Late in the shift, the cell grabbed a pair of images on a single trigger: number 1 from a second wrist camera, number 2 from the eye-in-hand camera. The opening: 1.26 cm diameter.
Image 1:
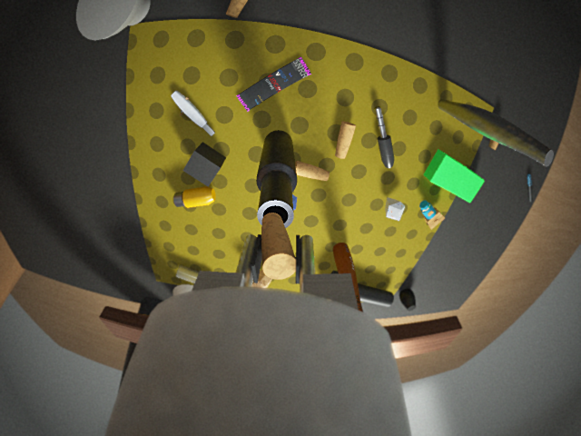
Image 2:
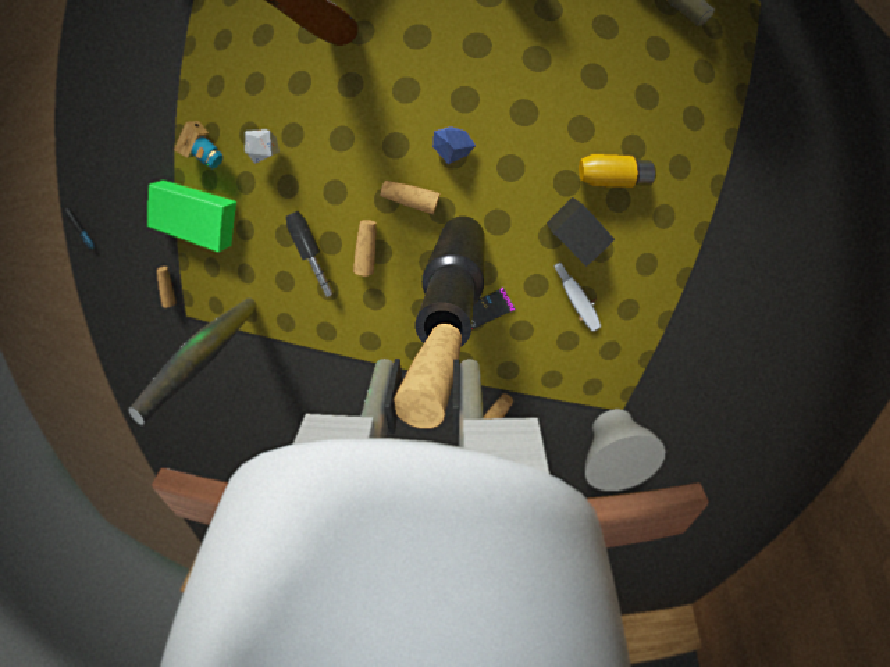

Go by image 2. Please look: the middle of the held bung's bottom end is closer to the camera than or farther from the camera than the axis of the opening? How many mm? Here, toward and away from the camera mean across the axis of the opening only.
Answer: 0.2 mm farther
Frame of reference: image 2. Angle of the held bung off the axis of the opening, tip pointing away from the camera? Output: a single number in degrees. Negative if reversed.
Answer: -5
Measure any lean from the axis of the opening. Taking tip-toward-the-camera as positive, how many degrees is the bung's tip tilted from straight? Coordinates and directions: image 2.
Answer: 5 degrees
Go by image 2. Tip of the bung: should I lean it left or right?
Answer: Left.
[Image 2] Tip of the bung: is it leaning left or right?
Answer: Right.
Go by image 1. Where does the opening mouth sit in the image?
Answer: (275, 216)
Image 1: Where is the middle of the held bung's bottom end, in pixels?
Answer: (271, 221)
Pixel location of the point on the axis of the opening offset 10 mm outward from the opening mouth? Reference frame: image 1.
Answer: (275, 228)
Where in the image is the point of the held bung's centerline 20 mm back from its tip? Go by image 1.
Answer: (276, 246)
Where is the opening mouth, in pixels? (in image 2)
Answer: (443, 327)
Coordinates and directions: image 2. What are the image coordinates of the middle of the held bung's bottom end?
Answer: (446, 337)
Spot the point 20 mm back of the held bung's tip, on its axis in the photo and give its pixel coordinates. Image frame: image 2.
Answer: (430, 378)
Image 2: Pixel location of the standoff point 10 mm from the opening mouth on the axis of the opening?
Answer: (439, 343)
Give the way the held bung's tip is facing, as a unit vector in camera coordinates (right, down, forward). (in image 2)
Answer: [0.20, -0.54, 0.82]
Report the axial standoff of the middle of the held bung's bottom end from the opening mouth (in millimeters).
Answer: 5.0
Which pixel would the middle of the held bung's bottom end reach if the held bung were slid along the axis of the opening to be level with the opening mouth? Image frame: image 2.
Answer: (448, 329)
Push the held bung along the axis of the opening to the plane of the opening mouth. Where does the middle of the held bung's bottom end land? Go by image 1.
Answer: (272, 215)
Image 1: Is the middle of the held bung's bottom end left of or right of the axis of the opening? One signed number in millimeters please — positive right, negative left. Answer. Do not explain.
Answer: -1.7
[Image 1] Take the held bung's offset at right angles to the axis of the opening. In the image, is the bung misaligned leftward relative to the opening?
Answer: Yes
